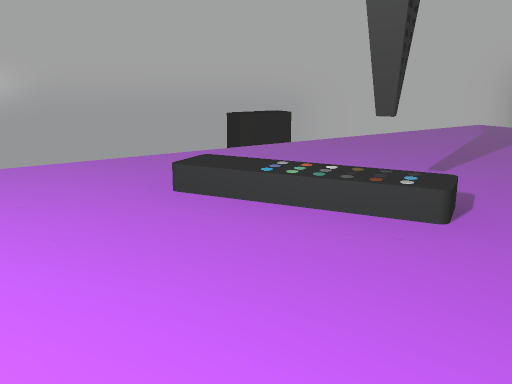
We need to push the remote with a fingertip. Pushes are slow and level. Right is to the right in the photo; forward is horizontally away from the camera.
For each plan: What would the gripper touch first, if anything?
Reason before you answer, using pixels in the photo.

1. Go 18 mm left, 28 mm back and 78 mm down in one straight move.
Path of the gripper's tip: [386, 115] to [356, 260]
Height above the table: 49 mm to -29 mm
After 34 mm, a finger hits the remote at [365, 172].
Answer: The remote
